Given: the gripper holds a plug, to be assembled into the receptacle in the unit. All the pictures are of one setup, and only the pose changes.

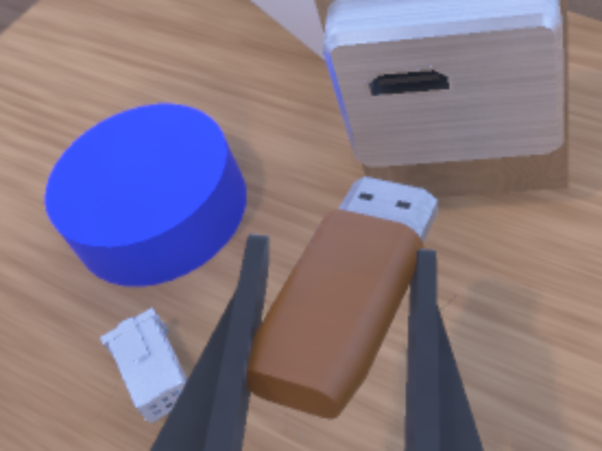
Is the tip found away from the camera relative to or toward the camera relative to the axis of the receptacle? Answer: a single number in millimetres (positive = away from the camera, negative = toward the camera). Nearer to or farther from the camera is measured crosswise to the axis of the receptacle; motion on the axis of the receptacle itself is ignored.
-4.2
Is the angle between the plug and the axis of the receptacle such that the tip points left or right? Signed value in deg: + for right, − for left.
19
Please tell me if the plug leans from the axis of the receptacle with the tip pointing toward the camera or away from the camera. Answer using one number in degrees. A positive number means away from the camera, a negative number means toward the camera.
4
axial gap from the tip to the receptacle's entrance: 29.2 mm

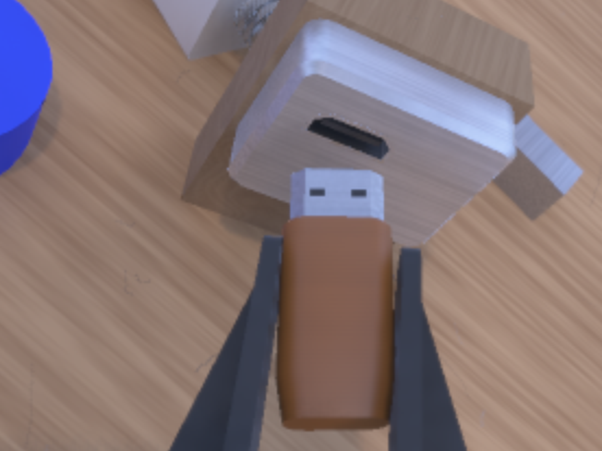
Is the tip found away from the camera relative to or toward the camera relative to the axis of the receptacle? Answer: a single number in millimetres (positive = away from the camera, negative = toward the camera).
-6.3
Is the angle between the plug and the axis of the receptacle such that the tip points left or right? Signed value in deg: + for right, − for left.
-5
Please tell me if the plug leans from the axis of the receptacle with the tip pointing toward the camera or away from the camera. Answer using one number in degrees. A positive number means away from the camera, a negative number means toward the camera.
-9
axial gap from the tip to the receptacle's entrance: 14.1 mm

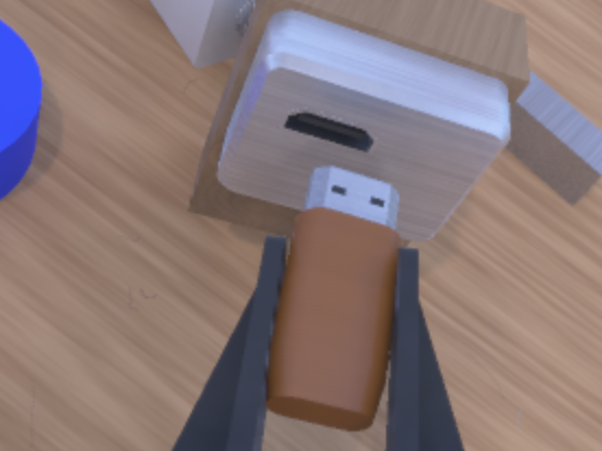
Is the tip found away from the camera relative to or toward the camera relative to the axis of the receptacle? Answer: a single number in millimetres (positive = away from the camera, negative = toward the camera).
0.8
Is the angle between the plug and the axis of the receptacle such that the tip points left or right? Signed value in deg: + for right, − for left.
3
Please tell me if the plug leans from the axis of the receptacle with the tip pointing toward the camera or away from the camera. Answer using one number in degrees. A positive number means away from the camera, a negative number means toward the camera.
-2
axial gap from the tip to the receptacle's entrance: 9.4 mm
